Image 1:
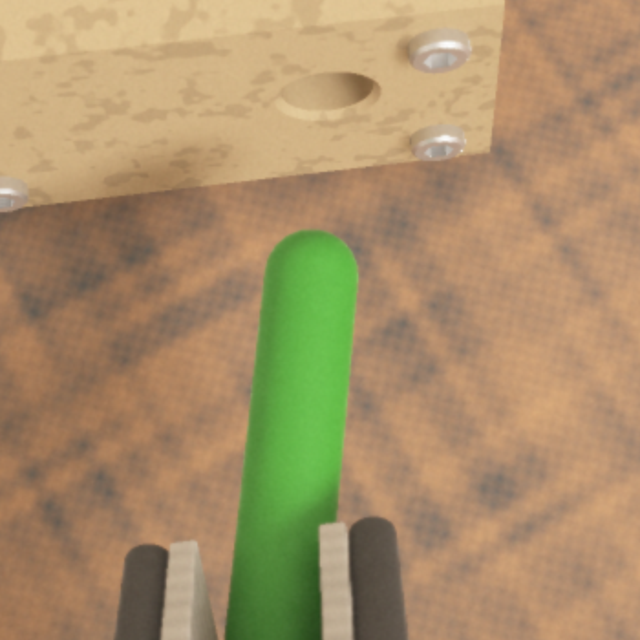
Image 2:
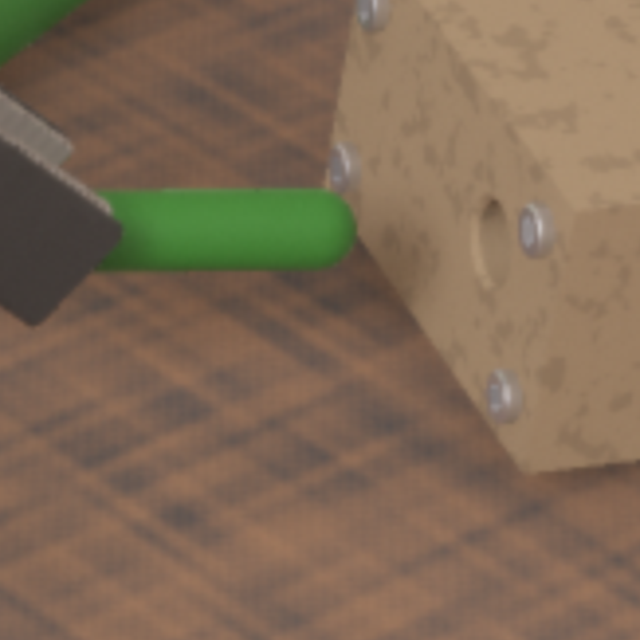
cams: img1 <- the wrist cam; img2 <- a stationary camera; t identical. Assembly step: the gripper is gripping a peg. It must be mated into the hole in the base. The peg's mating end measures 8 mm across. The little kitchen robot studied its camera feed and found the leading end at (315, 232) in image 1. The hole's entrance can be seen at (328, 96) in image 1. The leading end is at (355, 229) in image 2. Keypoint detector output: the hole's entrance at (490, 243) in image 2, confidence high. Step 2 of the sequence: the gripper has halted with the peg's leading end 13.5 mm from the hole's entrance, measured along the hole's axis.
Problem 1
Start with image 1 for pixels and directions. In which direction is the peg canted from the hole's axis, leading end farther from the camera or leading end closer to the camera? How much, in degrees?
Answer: closer, 1 degree
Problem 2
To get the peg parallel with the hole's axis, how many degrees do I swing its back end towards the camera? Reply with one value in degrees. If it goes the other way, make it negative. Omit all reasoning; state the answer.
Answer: 1
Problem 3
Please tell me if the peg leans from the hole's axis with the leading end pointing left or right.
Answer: right
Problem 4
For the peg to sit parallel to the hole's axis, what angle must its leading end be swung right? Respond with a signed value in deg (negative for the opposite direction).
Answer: -11
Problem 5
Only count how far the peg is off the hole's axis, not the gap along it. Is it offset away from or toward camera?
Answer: Toward
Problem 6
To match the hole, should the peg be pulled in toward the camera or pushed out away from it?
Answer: Pushed out
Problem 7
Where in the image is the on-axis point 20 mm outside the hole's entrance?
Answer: (352, 306)
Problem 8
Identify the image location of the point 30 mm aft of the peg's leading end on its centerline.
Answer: (280, 587)
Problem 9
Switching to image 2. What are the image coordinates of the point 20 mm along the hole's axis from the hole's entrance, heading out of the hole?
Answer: (299, 265)
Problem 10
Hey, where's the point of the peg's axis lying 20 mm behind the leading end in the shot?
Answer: (152, 230)
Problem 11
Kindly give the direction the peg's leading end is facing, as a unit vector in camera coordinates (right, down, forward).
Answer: [1.00, -0.01, 0.04]
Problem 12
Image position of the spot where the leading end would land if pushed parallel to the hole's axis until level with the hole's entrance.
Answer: (484, 214)
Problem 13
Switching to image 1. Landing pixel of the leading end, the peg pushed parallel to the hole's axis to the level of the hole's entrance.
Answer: (300, 90)
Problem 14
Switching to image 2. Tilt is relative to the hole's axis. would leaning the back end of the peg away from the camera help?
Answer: no
